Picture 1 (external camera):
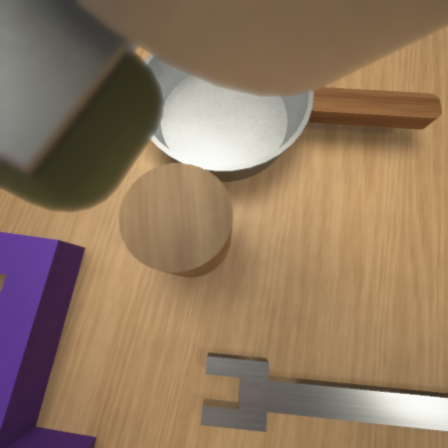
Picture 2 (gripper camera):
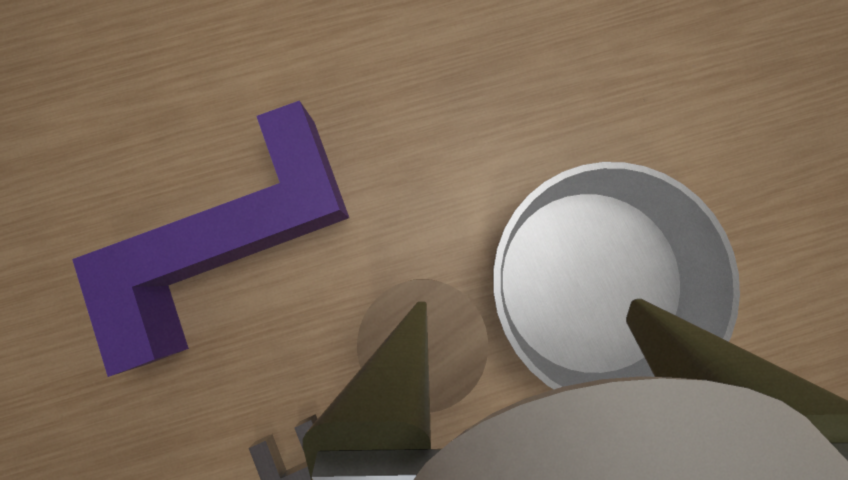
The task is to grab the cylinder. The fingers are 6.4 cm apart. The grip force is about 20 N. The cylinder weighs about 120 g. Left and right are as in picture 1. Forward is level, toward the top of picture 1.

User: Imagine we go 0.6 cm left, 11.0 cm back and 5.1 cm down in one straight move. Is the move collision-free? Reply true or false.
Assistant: true
